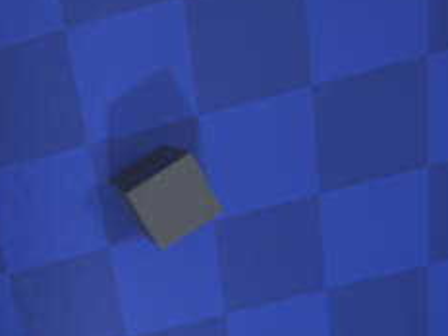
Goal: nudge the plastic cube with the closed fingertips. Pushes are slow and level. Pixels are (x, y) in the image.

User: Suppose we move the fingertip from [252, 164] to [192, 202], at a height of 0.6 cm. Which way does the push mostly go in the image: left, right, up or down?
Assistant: left

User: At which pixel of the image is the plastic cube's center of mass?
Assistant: [162, 195]

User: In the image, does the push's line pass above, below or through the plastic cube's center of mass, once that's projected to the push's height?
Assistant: Below it

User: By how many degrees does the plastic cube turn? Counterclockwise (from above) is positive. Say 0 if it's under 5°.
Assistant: -36
